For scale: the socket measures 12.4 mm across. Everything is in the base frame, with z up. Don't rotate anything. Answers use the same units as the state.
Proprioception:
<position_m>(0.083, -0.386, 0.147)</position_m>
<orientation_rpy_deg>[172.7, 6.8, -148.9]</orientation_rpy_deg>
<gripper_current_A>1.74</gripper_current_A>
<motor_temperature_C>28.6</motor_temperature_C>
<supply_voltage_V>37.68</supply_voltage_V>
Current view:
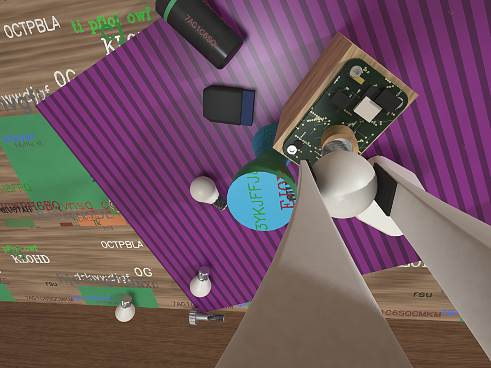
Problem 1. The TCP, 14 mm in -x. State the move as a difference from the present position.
(-0.014, 0.000, 0.000)
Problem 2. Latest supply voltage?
37.68 V
